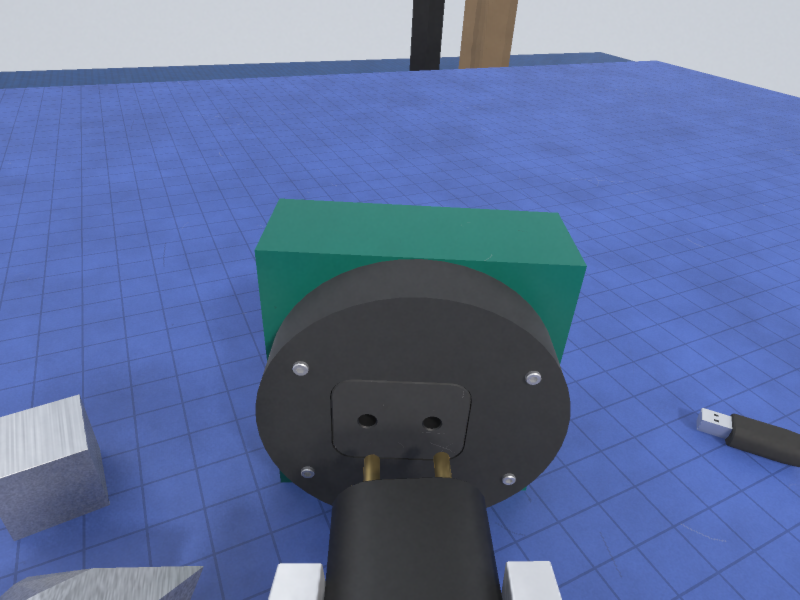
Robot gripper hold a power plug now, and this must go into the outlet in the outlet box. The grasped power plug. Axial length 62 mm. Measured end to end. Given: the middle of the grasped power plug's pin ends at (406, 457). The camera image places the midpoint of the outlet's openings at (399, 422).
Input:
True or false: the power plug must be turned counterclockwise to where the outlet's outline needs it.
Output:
False
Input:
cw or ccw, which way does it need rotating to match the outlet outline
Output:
cw
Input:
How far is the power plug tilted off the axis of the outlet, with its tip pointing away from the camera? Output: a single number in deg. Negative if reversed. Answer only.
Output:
0
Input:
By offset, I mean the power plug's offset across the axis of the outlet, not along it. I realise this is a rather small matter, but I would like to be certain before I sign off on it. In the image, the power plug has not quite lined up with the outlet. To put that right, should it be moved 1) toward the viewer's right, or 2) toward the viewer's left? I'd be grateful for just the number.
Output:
2
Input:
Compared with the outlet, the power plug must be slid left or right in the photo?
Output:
Left
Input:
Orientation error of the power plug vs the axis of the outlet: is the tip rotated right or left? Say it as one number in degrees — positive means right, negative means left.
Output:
-2
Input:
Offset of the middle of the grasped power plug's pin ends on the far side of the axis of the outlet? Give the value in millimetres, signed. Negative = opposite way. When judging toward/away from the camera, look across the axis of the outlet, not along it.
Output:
0.5
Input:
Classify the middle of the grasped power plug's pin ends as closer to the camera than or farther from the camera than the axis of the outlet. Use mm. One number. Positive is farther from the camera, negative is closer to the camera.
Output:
0.5
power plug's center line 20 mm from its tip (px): (409, 522)
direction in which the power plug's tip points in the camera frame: [-0.04, -0.55, 0.83]
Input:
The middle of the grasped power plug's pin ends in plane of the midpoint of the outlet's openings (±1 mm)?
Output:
no
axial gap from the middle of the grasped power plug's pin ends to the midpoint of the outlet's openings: 12.3 mm
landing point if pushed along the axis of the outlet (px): (406, 423)
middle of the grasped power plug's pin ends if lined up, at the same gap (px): (399, 455)
